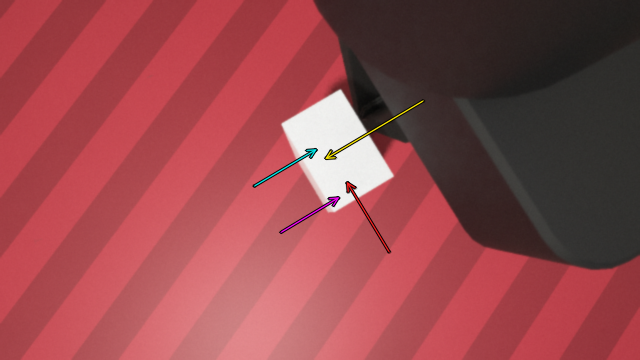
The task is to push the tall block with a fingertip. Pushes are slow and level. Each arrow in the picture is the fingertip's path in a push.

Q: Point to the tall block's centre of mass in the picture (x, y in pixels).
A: [332, 165]
